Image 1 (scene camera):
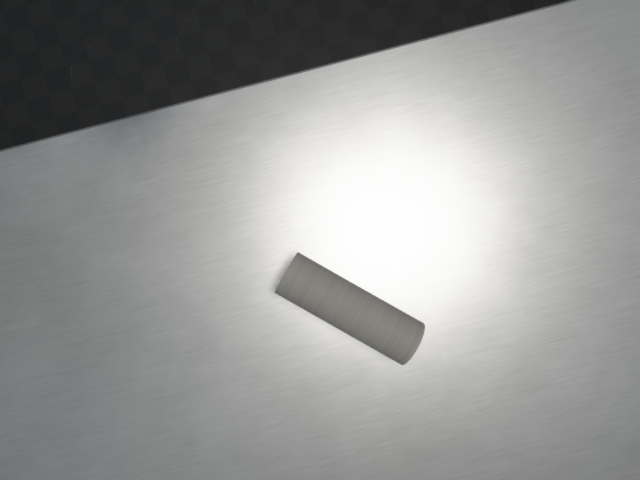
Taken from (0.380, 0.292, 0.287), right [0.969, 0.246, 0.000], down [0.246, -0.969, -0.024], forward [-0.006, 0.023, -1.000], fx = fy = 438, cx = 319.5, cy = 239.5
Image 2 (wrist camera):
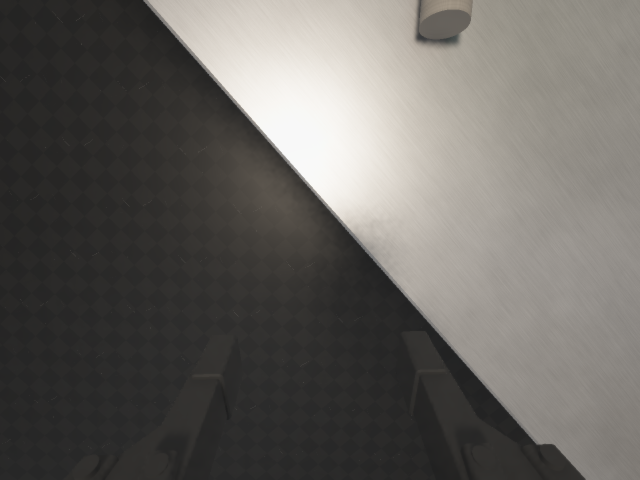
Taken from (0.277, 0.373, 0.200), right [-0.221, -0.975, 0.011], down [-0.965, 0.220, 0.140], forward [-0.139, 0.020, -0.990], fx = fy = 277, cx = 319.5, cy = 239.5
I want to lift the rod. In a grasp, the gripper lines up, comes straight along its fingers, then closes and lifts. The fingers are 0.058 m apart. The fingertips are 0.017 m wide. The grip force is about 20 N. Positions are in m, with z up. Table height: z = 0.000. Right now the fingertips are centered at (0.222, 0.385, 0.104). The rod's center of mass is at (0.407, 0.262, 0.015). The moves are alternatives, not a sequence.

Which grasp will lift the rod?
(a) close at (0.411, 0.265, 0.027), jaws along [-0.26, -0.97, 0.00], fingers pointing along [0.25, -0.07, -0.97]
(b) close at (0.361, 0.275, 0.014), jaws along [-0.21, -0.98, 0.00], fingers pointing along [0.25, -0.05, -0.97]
(b)

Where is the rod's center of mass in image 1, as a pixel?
(349, 307)
